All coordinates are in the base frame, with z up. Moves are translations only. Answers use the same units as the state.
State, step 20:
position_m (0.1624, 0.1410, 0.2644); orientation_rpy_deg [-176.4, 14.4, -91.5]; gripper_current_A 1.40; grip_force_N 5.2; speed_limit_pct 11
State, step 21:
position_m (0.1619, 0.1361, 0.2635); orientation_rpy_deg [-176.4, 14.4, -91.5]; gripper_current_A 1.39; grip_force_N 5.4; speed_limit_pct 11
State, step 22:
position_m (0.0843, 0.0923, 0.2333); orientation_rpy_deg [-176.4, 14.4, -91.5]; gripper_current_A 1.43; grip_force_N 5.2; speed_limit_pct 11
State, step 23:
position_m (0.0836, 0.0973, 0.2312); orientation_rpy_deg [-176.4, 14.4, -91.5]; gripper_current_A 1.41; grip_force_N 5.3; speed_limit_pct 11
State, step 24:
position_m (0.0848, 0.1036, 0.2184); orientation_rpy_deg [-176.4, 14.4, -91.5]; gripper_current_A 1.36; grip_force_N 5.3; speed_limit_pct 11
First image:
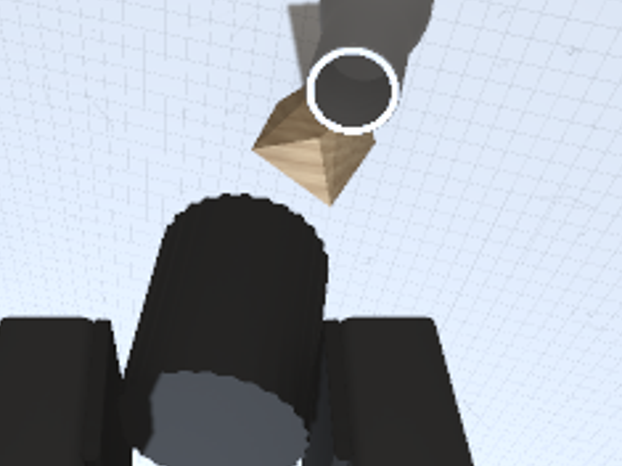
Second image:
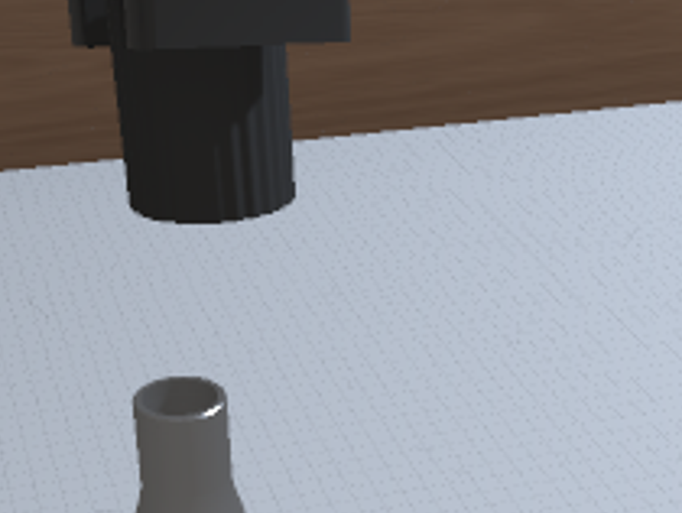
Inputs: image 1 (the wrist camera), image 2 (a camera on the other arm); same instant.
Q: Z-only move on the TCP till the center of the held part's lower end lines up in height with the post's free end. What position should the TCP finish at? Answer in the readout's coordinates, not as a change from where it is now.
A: (0.0848, 0.1036, 0.1877)
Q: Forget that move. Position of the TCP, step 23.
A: (0.0836, 0.0973, 0.2312)
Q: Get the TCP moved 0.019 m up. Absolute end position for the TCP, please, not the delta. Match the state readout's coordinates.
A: (0.0848, 0.1036, 0.2374)
